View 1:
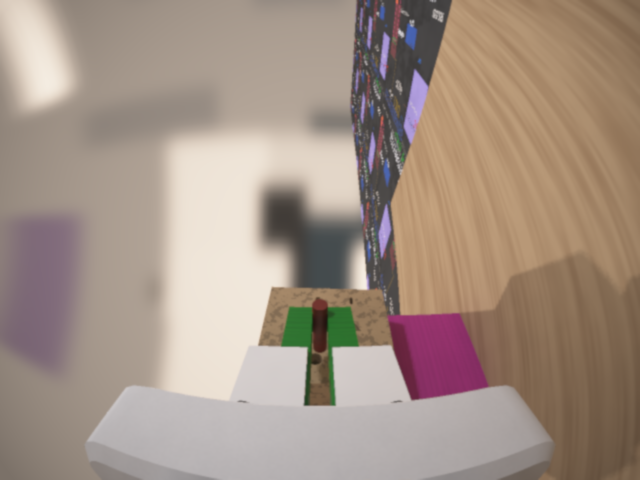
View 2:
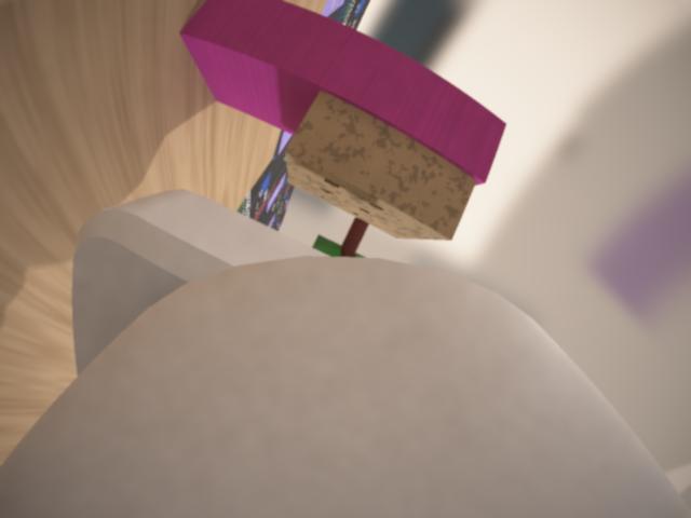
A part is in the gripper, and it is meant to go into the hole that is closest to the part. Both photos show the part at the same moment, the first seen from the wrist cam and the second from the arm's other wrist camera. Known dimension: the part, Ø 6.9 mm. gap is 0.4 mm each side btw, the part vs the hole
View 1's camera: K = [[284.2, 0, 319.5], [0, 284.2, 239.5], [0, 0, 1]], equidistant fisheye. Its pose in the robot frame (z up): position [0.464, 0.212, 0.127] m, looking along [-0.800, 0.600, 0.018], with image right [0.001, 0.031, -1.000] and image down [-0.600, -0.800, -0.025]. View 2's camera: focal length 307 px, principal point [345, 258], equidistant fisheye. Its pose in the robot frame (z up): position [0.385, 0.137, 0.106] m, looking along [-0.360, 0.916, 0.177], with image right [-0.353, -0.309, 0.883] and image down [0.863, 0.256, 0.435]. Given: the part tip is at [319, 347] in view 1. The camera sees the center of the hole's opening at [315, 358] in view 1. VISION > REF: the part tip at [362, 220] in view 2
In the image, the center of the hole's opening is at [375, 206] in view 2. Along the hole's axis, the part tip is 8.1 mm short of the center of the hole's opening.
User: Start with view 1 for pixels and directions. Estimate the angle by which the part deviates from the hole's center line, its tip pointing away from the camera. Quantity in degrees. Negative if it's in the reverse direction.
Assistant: 0.0
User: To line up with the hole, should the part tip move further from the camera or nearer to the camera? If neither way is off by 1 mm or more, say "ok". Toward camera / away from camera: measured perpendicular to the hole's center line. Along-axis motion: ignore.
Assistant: Nearer
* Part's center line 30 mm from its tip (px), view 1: [319, 307]
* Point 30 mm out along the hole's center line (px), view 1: [315, 322]
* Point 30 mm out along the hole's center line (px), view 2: [345, 269]
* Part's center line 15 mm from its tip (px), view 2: [347, 252]
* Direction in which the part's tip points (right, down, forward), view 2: [0.43, -0.90, 0.00]
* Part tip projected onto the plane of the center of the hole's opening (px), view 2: [370, 204]
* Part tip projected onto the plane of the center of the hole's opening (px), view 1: [319, 356]
